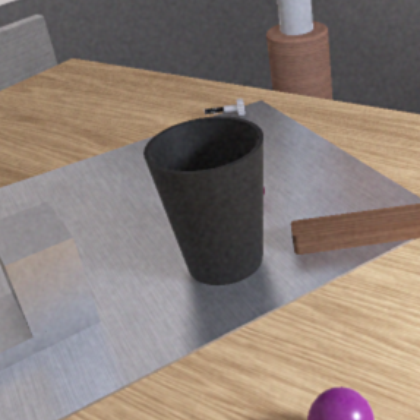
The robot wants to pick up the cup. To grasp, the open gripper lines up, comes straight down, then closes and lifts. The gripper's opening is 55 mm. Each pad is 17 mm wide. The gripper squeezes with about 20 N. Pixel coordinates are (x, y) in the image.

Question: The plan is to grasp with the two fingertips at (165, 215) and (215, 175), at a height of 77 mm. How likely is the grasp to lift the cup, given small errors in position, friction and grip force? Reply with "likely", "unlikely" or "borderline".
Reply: likely
